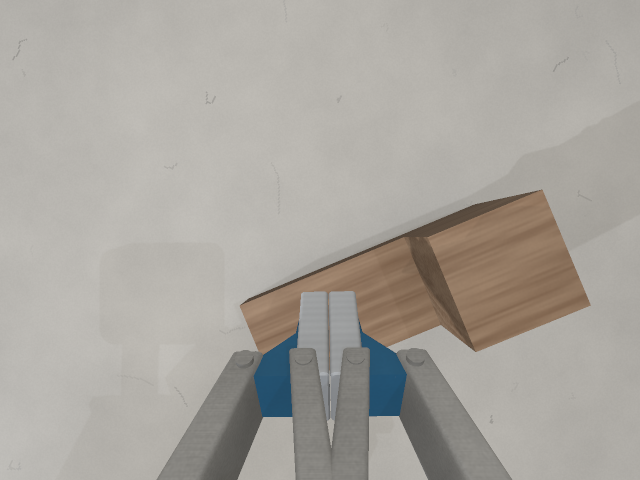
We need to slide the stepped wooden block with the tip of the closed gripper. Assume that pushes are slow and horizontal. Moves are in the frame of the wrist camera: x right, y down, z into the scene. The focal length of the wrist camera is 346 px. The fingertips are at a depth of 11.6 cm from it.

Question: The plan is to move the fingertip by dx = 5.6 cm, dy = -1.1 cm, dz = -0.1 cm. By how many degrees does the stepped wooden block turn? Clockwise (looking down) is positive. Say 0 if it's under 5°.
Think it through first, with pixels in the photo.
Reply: The push goes from (328, 314) to (498, 283).
In the photo, it goes mostly right.
The center of mass is at (418, 284). Projected to the push's height, it's at (435, 293).
The push's line passes through the center of mass.
Pushing right, through the center of mass, slides it with almost no turn.
Answer: 0

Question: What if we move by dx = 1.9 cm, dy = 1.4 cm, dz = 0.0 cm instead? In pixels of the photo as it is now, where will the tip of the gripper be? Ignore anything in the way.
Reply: (385, 356)

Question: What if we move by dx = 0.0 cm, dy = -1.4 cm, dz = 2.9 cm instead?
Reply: (326, 265)

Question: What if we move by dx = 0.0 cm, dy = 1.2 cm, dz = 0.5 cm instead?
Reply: (328, 344)
